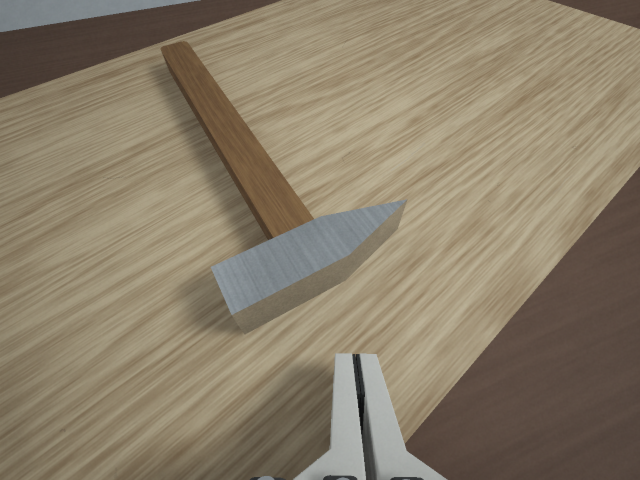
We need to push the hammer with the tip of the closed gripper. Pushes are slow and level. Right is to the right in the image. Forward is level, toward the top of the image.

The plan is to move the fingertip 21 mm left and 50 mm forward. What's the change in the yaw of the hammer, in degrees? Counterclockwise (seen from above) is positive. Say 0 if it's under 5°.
0
